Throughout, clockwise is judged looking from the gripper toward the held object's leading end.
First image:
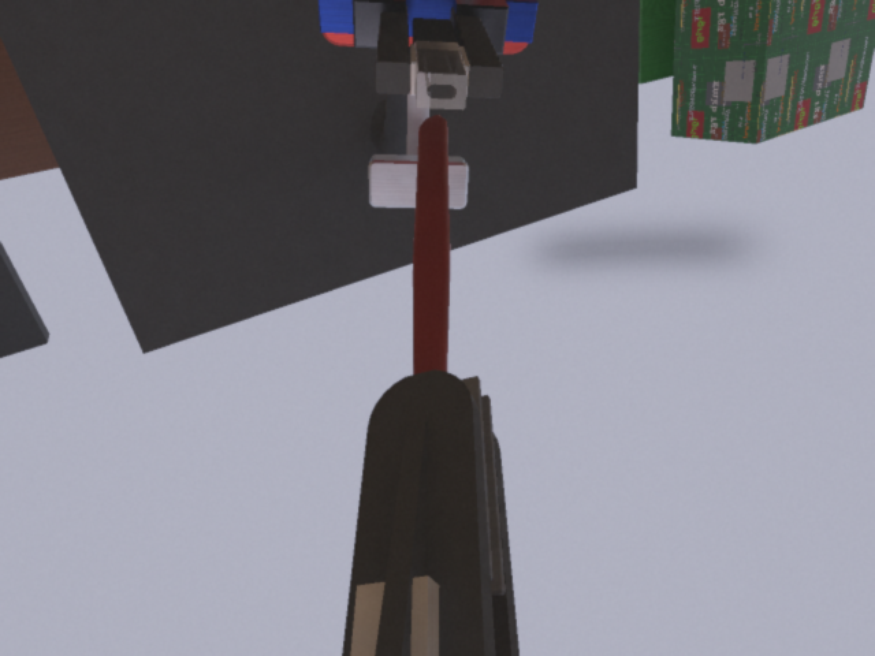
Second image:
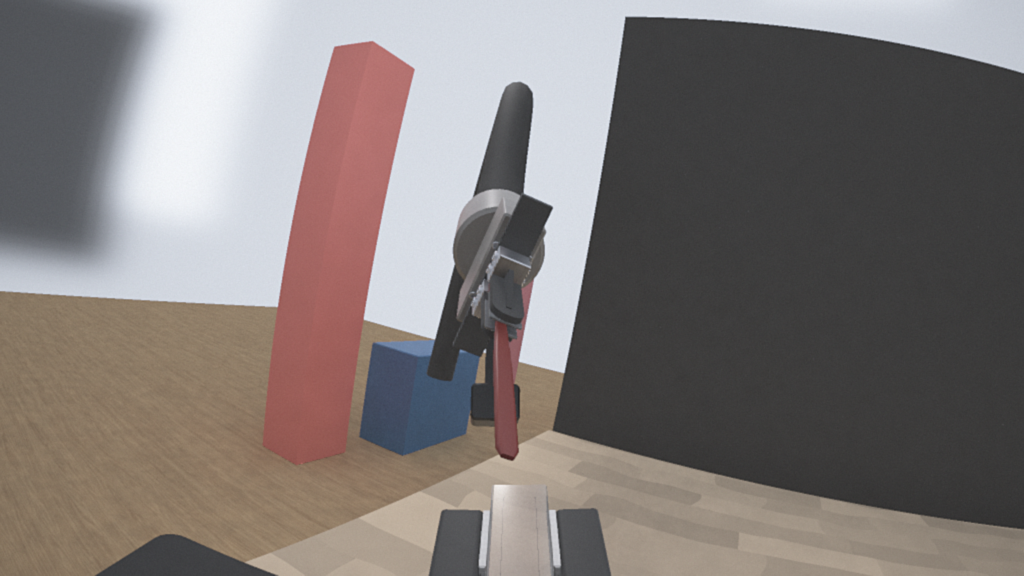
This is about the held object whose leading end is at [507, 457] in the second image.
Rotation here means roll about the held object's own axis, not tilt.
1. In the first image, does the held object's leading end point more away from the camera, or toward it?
away
